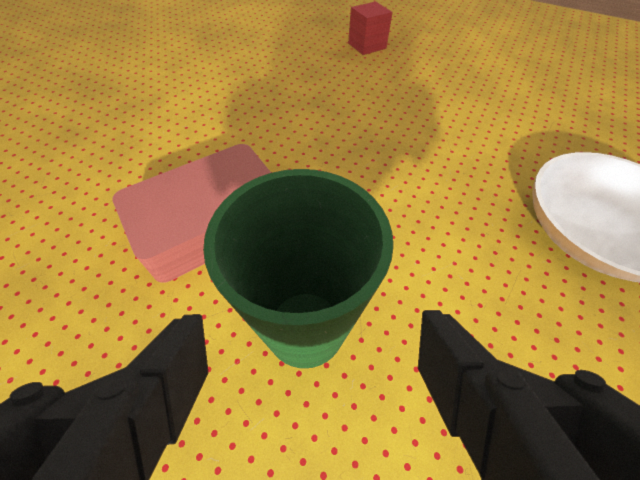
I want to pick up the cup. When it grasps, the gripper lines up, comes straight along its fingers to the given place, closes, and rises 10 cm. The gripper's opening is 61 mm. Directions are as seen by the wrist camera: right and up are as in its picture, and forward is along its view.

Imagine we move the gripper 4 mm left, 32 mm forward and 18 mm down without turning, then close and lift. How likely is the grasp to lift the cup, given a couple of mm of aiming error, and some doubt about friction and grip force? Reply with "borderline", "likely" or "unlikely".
unlikely

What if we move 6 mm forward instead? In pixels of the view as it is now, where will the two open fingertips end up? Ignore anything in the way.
[213, 337] and [413, 333]

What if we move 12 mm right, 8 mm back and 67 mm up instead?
[242, 96] and [475, 96]

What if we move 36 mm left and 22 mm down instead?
[78, 420] and [293, 414]

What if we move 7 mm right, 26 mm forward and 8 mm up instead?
[249, 300] and [415, 298]

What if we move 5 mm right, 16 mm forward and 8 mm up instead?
[238, 304] and [420, 301]

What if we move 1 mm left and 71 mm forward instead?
[252, 299] and [373, 297]

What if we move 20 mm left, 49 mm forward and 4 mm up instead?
[200, 298] and [340, 296]
